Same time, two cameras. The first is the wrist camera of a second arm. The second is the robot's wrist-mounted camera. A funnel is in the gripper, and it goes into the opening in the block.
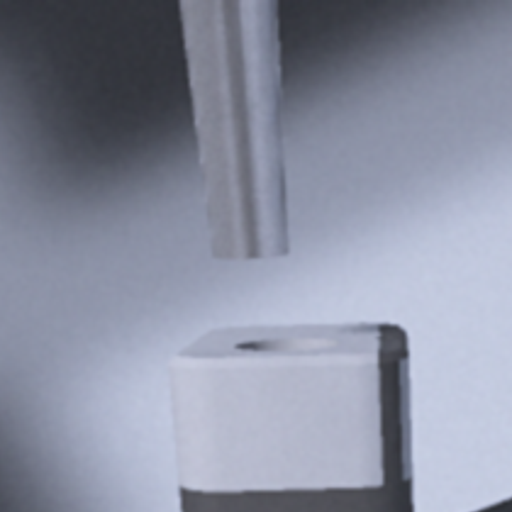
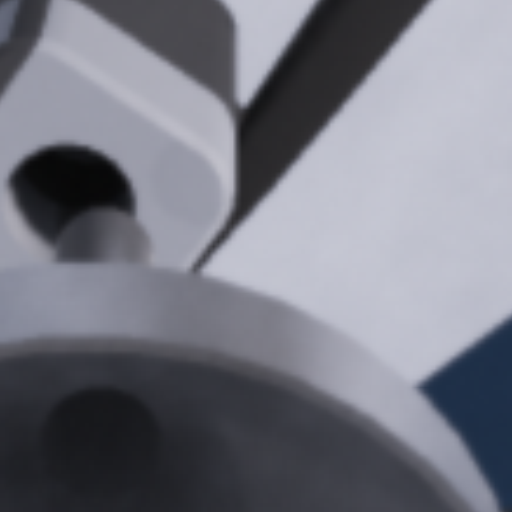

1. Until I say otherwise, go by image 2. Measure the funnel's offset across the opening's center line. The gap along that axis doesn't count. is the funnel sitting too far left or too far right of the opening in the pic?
too far right
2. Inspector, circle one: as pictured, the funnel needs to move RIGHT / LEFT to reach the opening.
Left
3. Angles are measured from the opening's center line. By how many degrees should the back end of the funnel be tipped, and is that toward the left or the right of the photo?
2°, toward the left.
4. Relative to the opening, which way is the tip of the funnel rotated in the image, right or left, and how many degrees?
Left, 2 degrees
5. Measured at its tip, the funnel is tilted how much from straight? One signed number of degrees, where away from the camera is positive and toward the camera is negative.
+3°
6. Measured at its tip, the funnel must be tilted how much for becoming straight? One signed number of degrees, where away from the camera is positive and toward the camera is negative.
-3°
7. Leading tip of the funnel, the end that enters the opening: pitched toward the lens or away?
Away
